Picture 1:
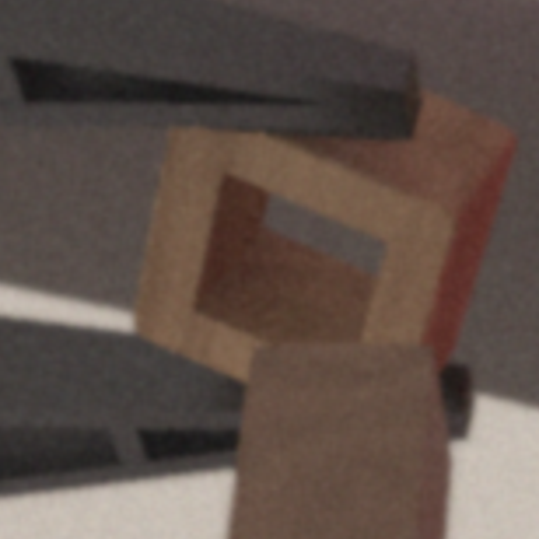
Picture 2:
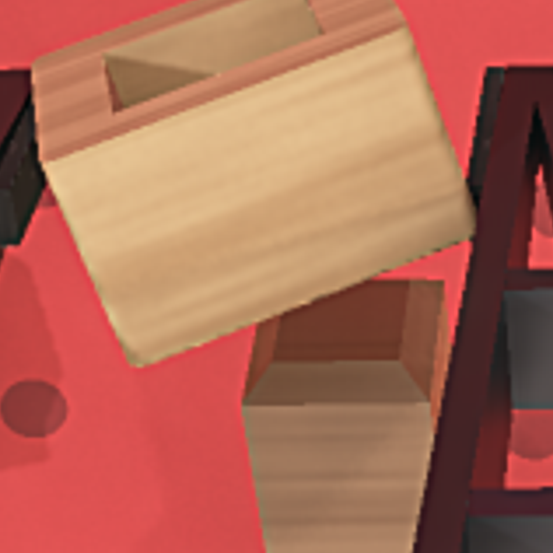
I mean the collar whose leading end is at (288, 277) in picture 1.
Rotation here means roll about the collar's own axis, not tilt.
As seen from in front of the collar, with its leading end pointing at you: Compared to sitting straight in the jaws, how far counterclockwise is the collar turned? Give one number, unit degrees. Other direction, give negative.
-16

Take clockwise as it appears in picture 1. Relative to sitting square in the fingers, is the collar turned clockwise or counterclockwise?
Clockwise

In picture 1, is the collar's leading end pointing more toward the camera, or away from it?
Toward

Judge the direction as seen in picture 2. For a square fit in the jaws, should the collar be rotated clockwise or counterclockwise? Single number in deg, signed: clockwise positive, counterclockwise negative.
16
